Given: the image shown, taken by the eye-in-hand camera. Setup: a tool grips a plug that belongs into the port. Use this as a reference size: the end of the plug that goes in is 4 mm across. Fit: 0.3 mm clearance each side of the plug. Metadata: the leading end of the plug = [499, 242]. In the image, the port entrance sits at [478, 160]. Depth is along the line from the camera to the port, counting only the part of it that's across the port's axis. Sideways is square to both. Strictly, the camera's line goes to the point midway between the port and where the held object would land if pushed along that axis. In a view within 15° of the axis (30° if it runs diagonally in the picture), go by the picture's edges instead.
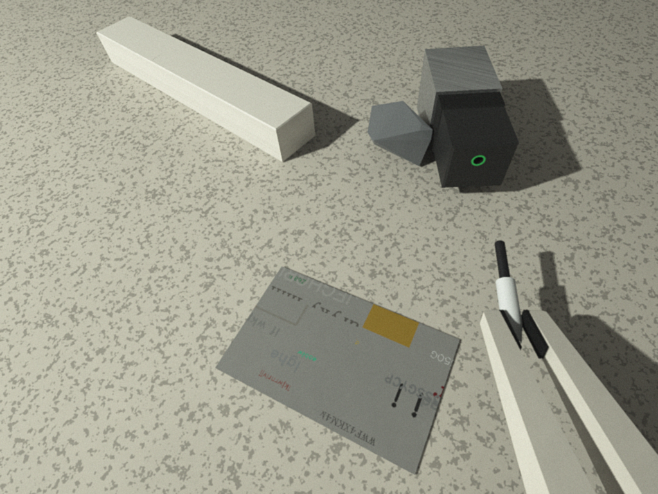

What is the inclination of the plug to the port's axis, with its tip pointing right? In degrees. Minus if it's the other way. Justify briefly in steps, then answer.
Tip at [499, 242]
30 mm back along its center line: [509, 310]
If it were straight, that would be at [519, 308]
The difference has a component of 9.8 px left
At about 2.92 px/mm, that's 9.8 / 2.92 = 3.4 mm
Its back end leans asin(3.4 / 30) = 7° that way, so its tip points right
=> 7
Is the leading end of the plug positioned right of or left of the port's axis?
Left
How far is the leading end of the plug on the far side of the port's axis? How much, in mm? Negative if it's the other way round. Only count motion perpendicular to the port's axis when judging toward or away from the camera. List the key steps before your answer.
Tip at [499, 242], port at [478, 160]
Gap along the axis ≈ 43.2 mm
Pushed straight in, it lands at [477, 168]
Its miss has a component of 6.8 px farther from the camera
Scale that way ≈ 1.46 px/mm
Offset = 6.8 / 1.46 = 4.7 mm
=> 4.7
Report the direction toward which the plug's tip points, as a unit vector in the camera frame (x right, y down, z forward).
[0.09, -0.85, 0.52]
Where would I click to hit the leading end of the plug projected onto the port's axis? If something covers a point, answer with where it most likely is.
[501, 235]
